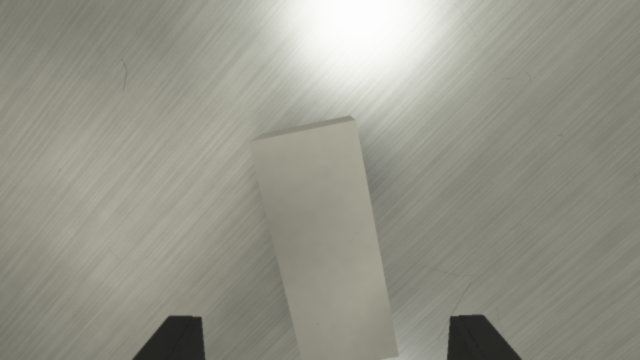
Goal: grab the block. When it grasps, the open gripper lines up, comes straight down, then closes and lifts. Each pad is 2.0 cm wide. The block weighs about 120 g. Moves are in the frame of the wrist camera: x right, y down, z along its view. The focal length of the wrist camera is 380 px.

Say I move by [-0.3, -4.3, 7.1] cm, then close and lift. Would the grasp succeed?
Yes.

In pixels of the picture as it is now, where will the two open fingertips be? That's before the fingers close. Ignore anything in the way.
[248, 181] and [386, 180]
